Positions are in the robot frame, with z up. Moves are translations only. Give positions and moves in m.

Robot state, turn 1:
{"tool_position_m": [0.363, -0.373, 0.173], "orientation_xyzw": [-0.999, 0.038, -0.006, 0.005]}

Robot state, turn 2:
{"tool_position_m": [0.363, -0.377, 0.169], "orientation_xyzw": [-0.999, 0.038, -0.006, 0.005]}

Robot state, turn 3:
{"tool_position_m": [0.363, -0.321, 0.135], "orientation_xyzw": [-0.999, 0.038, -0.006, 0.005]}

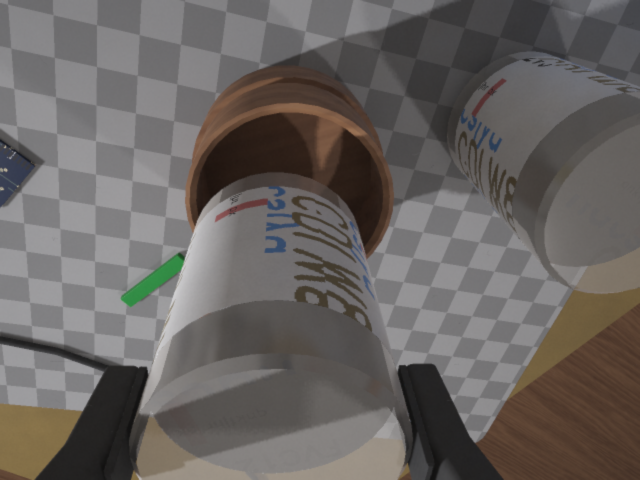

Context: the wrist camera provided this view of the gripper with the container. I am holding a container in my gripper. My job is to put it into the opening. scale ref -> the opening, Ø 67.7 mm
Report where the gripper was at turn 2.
[0.363, -0.377, 0.169]

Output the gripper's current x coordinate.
0.363 m
